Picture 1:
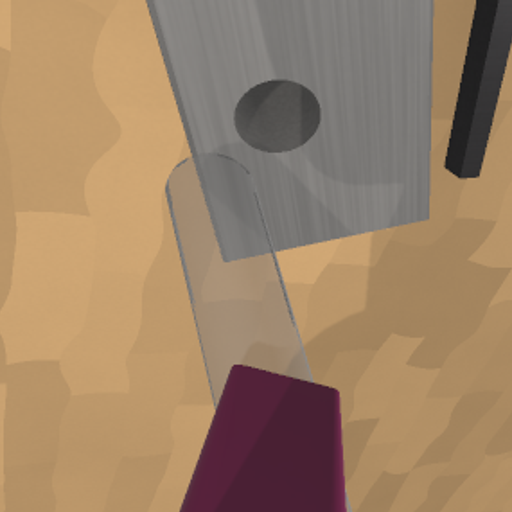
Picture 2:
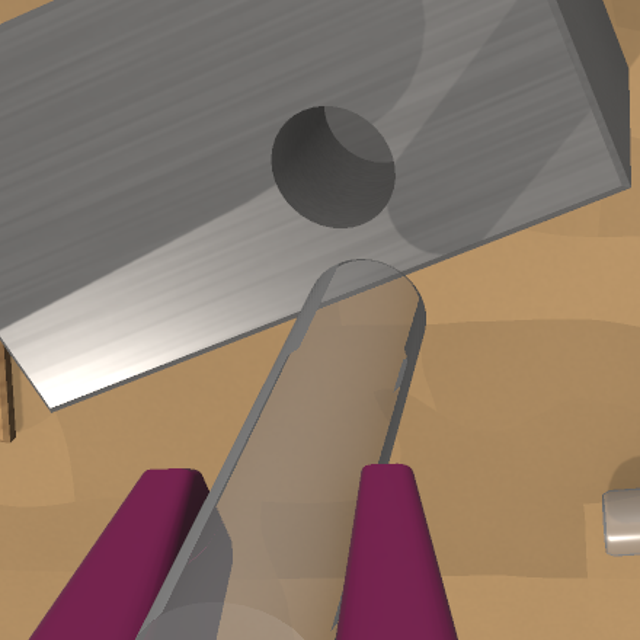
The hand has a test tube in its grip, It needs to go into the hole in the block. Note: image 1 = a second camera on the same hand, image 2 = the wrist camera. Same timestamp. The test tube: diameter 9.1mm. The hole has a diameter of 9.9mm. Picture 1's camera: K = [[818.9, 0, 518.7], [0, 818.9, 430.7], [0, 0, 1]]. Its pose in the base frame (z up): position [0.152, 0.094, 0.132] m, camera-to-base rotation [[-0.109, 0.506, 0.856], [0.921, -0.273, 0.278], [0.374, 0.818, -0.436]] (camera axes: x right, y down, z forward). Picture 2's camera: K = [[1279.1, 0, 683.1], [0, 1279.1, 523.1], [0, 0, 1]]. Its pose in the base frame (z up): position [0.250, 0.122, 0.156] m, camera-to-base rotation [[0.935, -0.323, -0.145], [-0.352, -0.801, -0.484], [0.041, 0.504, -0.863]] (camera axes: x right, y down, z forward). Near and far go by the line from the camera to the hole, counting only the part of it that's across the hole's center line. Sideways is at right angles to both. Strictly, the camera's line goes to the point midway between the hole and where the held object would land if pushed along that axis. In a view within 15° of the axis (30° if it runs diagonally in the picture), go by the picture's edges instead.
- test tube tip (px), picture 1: [209, 183]
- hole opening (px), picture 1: [278, 117]
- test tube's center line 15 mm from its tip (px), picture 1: [237, 289]
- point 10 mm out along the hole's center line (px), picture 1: [300, 176]
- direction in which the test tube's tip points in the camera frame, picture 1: [-0.35, -0.83, 0.43]
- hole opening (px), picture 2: [333, 168]
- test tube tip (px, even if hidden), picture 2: [369, 310]
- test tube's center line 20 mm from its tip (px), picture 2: [325, 424]
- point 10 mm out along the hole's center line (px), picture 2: [307, 204]
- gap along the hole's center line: 8.6 mm
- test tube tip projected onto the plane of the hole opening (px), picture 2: [386, 273]
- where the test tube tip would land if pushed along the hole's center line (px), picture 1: [193, 131]

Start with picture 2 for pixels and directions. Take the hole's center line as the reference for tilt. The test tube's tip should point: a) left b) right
b

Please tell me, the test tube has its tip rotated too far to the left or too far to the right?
Too far to the left.

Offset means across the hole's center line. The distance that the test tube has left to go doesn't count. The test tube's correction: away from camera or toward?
Toward the camera.

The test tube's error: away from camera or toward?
Away from the camera.

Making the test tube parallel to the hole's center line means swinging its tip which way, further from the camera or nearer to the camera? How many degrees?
0°

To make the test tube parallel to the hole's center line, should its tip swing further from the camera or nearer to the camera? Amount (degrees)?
0°

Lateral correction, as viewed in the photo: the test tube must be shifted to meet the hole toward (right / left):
Left
